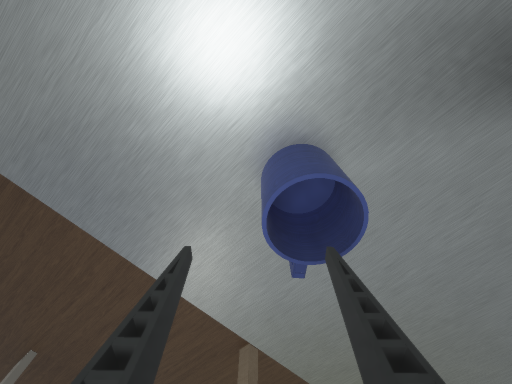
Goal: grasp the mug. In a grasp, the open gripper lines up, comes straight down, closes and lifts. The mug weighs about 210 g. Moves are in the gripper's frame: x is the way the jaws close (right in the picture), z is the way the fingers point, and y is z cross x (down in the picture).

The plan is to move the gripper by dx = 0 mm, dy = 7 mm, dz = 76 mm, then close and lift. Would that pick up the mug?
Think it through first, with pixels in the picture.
Open fingertips: (213, 204) and (304, 205)
Their height above the table: 50 mm
Way in: clear.
The fingers overlap it by 34 mm from their tips.
Width at the pads: 4 mm
Once gripped, the pads press on it head-on.
Weight: about 210 g
Center of mass: (303, 201), 38 mm horizontally from the middle of where it's gripped
The pads can hold that.
Answer: Yes

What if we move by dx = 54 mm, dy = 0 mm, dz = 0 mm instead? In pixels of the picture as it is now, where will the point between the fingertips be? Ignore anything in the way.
(349, 253)

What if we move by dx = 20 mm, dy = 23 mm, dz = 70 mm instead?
(280, 224)

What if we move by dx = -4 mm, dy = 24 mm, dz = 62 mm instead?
(253, 229)

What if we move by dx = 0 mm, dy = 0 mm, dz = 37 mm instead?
(258, 221)
